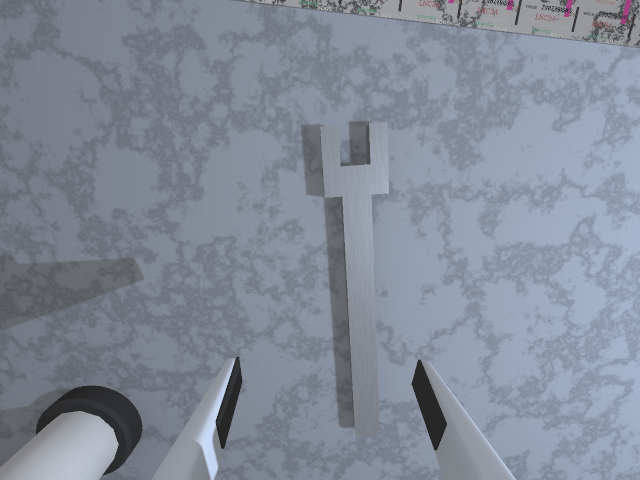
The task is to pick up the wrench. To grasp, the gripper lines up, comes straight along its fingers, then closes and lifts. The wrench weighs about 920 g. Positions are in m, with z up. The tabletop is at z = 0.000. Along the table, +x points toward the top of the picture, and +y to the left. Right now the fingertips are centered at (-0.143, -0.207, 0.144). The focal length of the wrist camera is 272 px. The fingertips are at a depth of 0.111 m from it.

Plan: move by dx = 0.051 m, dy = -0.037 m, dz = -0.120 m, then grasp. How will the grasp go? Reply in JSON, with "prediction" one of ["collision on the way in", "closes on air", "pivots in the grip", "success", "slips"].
{"prediction": "closes on air"}
